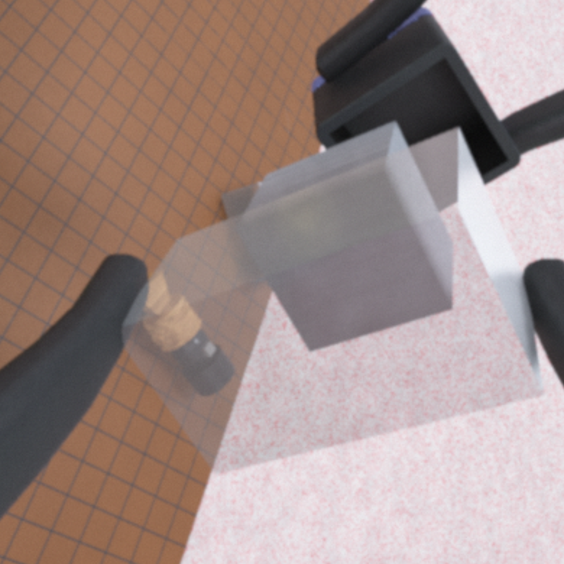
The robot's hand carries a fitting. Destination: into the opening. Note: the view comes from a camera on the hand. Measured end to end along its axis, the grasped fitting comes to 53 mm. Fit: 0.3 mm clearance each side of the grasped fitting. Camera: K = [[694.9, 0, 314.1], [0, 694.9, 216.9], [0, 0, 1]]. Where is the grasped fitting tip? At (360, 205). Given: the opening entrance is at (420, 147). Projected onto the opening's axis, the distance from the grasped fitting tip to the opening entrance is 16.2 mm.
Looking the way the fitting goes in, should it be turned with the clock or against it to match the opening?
Against it
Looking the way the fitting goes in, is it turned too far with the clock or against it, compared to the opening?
With it
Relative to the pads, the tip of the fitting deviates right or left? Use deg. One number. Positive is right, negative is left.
8.7
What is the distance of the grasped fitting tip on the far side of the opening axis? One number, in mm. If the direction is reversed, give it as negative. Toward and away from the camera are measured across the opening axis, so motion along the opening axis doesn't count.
1.5
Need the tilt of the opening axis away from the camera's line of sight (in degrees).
27.1
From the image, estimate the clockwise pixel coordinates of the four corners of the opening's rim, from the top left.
(328, 133), (445, 57), (509, 160), (398, 226)
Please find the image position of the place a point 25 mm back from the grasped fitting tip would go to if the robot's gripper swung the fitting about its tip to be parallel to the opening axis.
(372, 272)
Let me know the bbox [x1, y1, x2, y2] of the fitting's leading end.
[272, 123, 448, 278]
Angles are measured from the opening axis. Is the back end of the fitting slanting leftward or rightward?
It slants leftward.
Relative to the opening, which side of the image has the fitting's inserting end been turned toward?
Right
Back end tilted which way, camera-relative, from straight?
Toward the camera.
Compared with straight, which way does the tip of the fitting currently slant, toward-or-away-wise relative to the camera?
Away from the camera
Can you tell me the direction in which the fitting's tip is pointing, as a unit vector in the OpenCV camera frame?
[0.18, -0.46, 0.87]
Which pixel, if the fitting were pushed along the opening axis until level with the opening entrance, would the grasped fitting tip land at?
(354, 171)
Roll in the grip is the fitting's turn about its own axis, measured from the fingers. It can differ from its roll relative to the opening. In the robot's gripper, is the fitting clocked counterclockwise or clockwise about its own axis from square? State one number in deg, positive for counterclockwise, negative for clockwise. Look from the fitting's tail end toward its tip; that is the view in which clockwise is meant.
27.0
